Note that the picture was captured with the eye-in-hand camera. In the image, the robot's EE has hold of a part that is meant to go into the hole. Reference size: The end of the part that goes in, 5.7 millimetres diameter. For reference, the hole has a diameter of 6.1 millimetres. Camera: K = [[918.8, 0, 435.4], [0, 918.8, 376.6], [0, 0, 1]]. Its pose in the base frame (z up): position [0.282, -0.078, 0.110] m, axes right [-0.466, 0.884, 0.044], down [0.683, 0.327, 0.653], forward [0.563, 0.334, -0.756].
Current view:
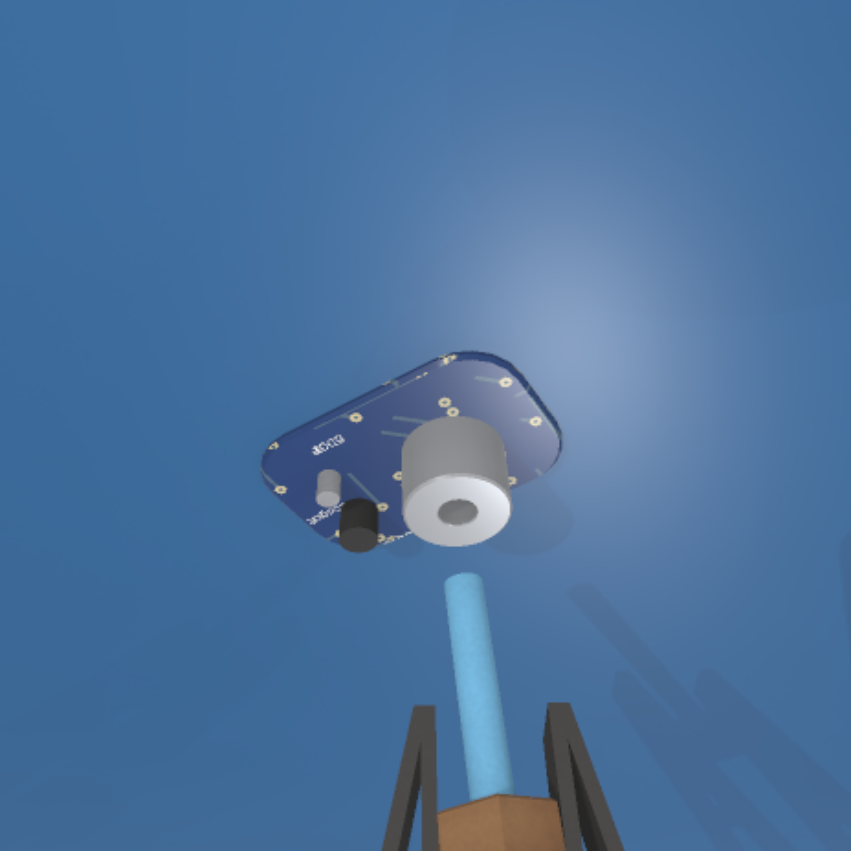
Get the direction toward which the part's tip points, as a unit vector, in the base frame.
[-0.07, -0.10, -0.99]

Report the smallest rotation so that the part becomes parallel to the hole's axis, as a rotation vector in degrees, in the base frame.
[6, -4, 0]

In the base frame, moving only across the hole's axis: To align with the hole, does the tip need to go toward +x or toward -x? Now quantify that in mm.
-x, 1.2 mm

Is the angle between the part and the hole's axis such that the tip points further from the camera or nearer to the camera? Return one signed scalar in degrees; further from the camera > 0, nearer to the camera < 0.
-6.8

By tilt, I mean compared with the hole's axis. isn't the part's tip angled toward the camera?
yes

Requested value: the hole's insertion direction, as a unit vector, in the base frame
[0.00, 0.00, -1.00]
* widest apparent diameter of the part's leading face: 38 px
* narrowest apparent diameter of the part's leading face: 19 px
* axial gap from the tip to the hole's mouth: 12.3 mm
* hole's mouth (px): (457, 513)

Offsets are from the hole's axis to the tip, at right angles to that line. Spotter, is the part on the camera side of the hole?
No

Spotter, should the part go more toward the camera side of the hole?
Yes
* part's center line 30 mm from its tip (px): (492, 794)
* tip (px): (463, 583)
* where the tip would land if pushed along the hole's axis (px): (458, 518)
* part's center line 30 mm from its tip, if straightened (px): (479, 784)
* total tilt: 7.3°
